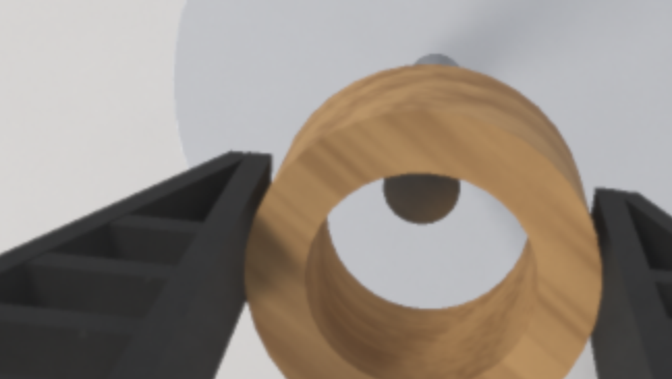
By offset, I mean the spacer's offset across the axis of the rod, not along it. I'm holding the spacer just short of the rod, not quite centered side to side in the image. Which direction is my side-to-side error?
Rightward.
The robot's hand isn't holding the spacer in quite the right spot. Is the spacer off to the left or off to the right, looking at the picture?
It's off to the right.
